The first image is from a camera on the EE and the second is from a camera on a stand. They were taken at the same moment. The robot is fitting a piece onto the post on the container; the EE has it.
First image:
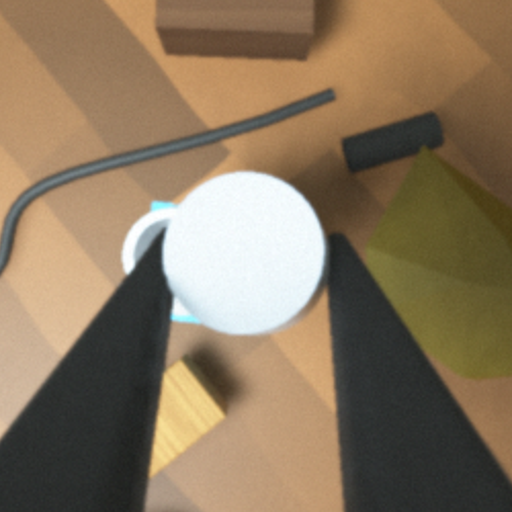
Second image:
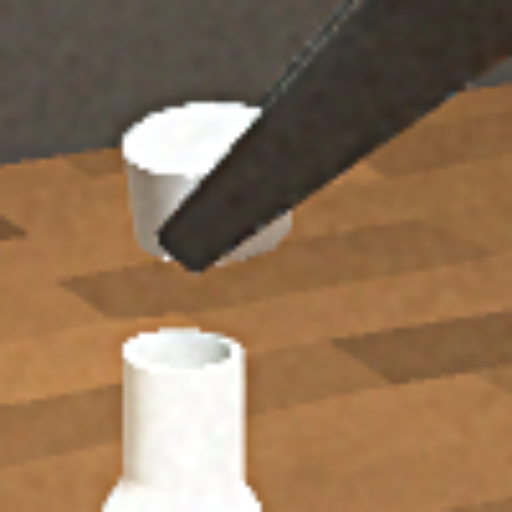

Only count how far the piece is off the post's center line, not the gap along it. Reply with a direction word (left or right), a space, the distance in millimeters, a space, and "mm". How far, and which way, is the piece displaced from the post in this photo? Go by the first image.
right 15.0 mm
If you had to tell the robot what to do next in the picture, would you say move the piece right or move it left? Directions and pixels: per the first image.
I'd say move it left.
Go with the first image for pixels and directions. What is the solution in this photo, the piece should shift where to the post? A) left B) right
A
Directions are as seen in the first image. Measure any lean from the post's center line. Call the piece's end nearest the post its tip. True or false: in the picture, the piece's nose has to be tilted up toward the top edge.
True
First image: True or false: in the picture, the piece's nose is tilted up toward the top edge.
False
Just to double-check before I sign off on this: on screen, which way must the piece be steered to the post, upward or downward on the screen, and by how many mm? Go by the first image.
Upward, 1.5 mm
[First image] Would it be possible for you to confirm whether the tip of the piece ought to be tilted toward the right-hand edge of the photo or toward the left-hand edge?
It ought to be tilted toward the left-hand edge.
